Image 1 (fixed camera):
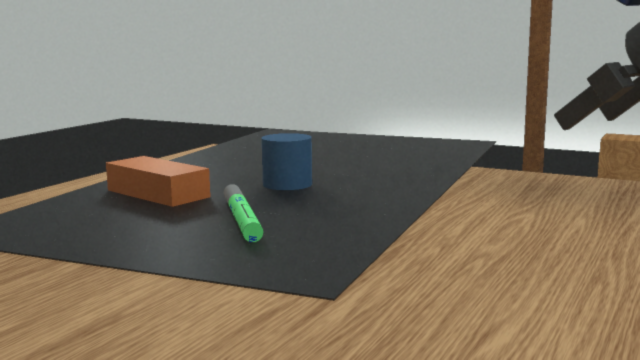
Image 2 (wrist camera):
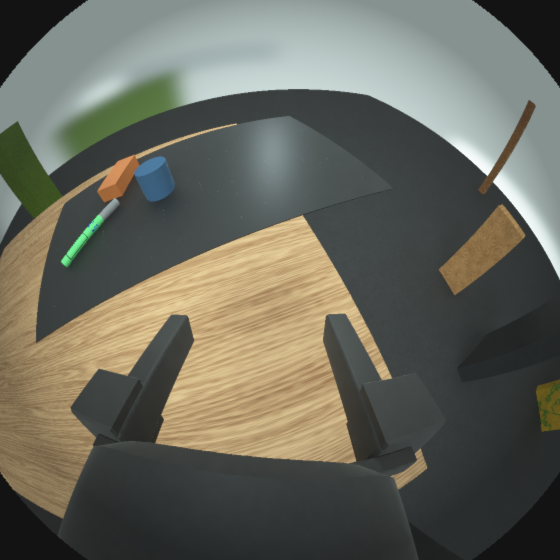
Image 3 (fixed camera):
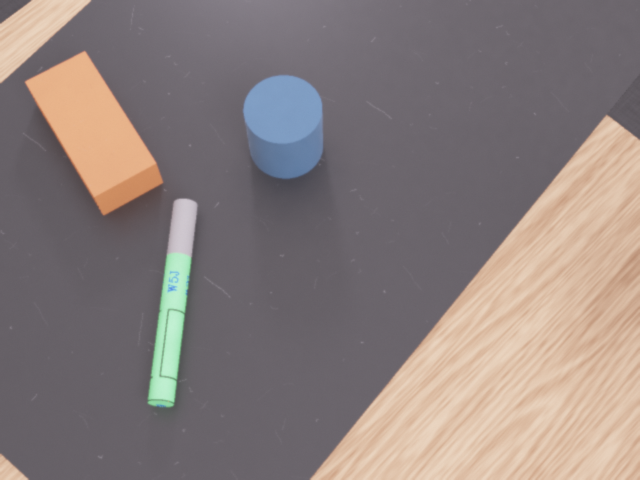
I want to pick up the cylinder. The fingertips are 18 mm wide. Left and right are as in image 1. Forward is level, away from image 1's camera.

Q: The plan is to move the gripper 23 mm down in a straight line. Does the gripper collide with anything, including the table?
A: No
